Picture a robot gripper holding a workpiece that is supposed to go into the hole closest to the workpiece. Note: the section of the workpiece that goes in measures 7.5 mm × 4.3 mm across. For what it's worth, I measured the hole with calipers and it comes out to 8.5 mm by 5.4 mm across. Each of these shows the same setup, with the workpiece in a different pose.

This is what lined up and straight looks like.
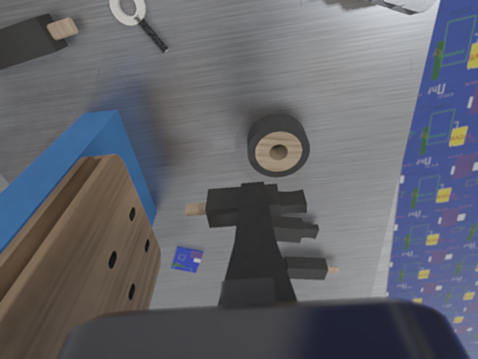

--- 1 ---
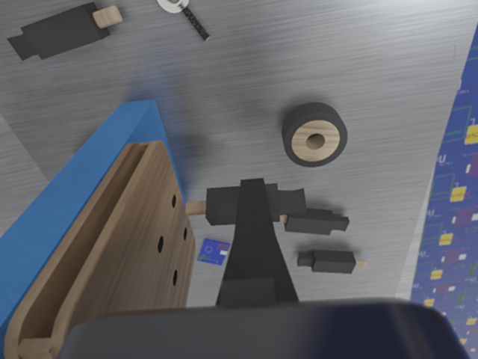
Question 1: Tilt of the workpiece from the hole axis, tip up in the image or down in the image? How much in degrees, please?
Up, 0.3°
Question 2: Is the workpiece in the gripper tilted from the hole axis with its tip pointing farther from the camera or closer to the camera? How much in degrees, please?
Farther, 1.5°
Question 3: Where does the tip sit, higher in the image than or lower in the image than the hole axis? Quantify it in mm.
Lower, 4.4 mm
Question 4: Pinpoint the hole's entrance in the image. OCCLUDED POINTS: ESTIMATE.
(174, 201)
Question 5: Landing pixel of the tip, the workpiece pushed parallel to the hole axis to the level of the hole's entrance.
(174, 209)

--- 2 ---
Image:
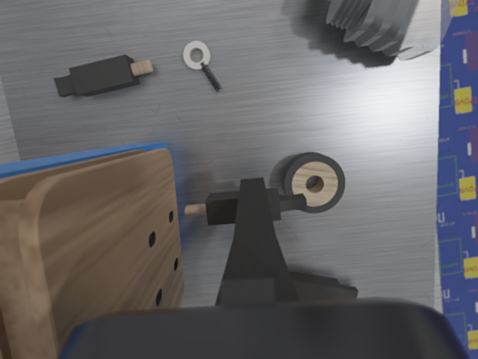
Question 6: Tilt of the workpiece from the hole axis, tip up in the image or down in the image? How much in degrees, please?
Down, 1.6°
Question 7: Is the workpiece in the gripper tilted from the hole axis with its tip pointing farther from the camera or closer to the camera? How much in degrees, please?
Farther, 1.9°
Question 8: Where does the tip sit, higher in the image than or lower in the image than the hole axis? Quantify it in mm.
Higher, 2.9 mm
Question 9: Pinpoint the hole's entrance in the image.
(171, 216)
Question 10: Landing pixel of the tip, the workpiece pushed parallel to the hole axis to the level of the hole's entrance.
(174, 210)

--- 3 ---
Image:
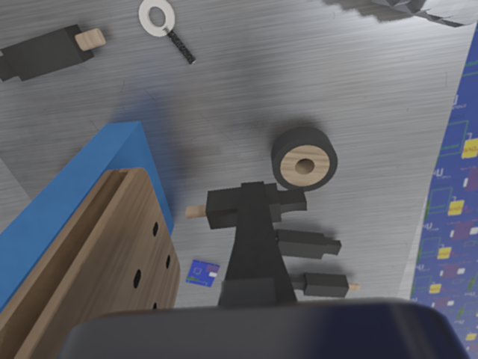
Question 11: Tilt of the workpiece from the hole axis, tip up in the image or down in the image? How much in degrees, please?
Down, 3.1°
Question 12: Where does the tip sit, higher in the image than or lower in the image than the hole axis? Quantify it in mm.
Higher, 7.6 mm
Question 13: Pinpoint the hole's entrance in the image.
(155, 229)
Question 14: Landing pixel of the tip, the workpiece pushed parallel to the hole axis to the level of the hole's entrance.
(158, 214)

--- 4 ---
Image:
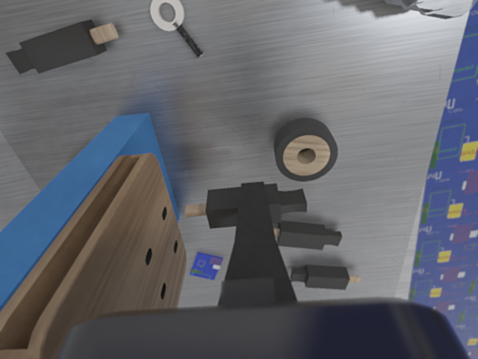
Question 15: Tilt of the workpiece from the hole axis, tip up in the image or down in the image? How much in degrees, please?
Down, 1.6°
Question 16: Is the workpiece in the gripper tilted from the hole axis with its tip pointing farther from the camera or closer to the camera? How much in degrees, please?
Closer, 1.0°
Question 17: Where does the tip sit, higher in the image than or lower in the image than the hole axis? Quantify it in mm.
Higher, 0.5 mm
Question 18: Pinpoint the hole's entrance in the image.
(164, 213)
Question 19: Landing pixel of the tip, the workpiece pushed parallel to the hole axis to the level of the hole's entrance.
(163, 212)

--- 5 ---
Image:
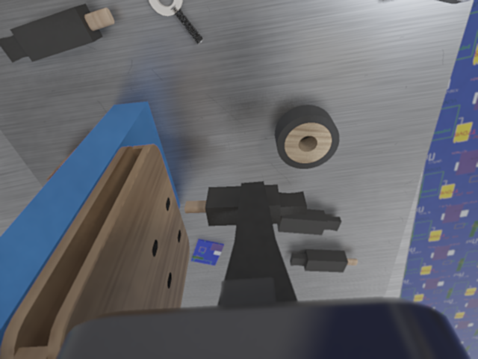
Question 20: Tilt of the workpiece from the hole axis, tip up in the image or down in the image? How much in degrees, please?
Up, 2.3°
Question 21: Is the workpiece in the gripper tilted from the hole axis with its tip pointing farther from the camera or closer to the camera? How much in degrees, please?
Closer, 0.5°
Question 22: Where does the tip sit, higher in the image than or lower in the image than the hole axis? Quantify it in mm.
Lower, 2.3 mm
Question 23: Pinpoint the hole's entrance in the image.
(168, 204)
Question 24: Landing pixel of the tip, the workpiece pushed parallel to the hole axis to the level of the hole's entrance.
(166, 208)
